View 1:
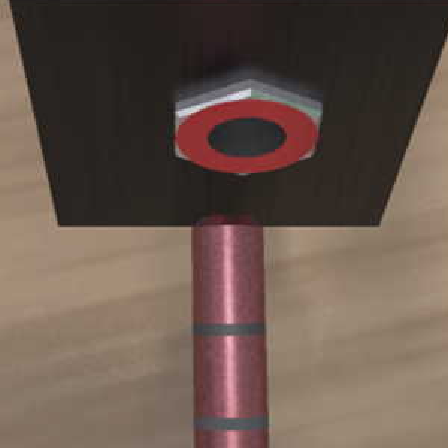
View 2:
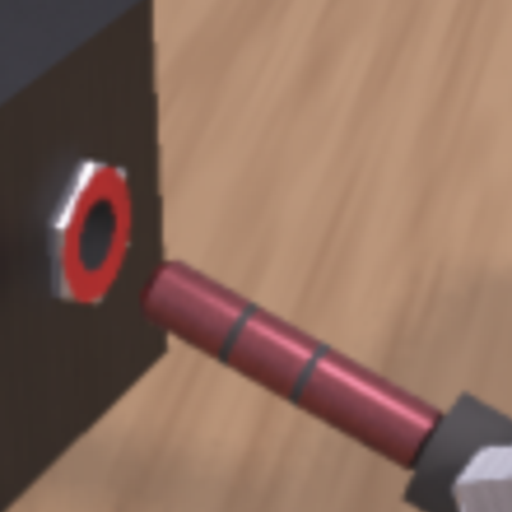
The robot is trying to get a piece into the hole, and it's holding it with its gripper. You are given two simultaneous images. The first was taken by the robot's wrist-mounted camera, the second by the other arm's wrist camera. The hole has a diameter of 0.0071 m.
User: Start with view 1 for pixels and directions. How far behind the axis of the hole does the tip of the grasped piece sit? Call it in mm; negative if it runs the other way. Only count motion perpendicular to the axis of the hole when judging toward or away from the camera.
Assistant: 3
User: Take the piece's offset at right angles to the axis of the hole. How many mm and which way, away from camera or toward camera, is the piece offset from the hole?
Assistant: 3 mm away from the camera.
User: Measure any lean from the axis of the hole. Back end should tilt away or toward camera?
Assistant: toward
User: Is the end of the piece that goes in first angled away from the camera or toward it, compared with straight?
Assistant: toward
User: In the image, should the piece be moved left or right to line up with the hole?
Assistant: Right
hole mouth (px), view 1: x=246, y=137
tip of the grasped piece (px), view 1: x=227, y=217
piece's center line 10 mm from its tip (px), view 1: x=229, y=334
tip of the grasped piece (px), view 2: x=151, y=283
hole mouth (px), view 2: x=97, y=234
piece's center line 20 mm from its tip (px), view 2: x=339, y=391
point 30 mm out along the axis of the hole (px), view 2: x=396, y=294
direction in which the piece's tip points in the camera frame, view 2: [-0.87, -0.49, 0.10]
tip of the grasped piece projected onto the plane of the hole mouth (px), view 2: x=89, y=270
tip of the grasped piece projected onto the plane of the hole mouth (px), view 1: x=225, y=154
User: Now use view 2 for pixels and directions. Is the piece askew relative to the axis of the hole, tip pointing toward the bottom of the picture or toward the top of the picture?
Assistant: up
